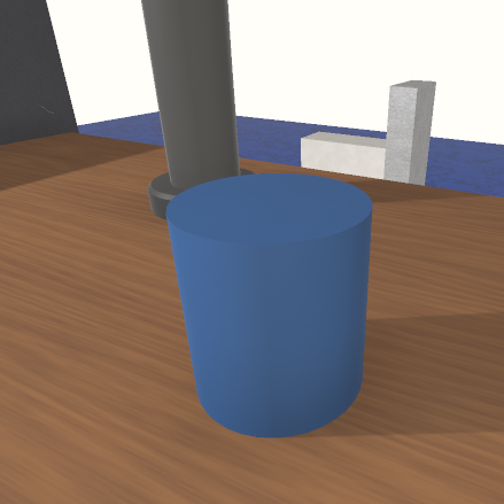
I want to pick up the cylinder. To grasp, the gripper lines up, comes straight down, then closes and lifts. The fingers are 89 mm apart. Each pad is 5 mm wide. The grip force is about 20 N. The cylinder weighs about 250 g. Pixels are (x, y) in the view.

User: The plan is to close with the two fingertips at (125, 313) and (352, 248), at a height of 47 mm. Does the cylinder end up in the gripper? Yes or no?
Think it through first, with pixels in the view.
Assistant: Way in: clear.
The fingers overlap it by 29 mm from their tips.
Width at the pads: 68 mm
Once gripped, the pads press on it head-on.
Weight: about 250 g
Center of mass: (277, 295), 3 mm horizontally from the middle of where it's gripped
The pads can hold that.
Answer: Yes
